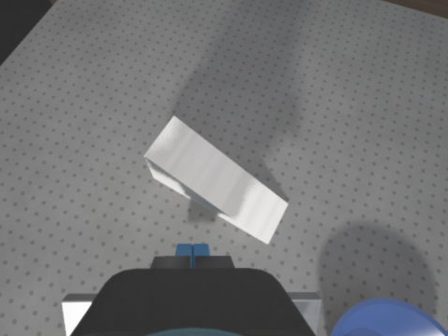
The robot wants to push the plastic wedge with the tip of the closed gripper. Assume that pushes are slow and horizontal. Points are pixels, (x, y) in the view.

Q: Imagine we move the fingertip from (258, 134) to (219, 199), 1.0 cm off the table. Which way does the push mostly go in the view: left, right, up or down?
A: down

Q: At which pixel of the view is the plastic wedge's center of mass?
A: (204, 176)

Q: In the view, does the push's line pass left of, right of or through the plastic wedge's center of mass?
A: Right of it

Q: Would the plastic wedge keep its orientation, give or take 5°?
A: No
